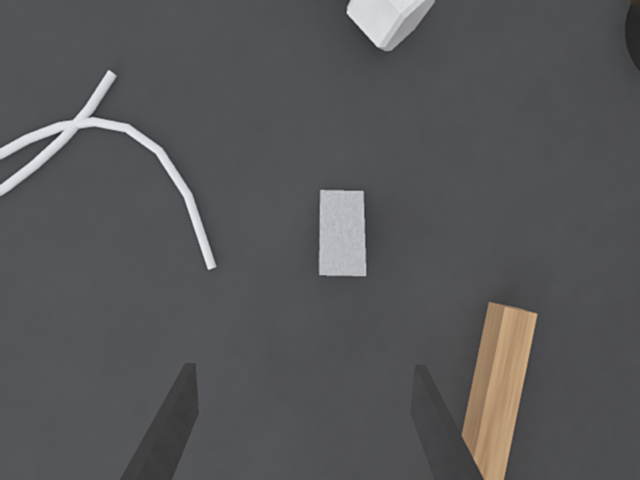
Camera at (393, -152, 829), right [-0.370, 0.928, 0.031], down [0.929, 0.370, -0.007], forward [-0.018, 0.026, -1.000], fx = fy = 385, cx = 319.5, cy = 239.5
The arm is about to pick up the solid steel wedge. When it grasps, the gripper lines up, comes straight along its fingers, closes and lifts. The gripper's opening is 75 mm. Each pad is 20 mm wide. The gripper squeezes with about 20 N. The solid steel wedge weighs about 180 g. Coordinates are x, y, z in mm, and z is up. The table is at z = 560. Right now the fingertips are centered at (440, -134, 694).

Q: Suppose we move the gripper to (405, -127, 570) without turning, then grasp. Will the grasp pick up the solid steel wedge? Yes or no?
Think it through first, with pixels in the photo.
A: Open fingertips: (280, 272) and (391, 273)
Their height above the table: 10 mm
Way in: clear.
The fingers overlap it by 13 mm from their tips.
Width at the pads: 29 mm
Once gripped, the pads press on it head-on.
Weight: about 180 g
Center of mass: (341, 242)
The pads can hold that.
Answer: Yes
